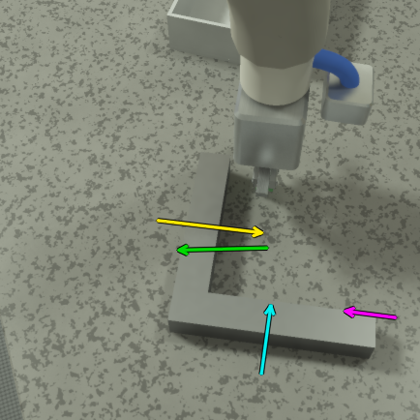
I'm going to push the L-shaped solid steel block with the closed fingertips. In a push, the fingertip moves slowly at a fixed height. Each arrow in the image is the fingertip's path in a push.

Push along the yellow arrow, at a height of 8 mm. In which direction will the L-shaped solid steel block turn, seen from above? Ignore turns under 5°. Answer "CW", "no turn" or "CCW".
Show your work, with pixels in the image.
The push goes from (158, 220) to (261, 232).
In the image, it goes mostly right.
The center of mass is at (238, 275).
The push's line passes above the center of mass.
Pushing right, above the center of mass, turns it clockwise.
Answer: CW
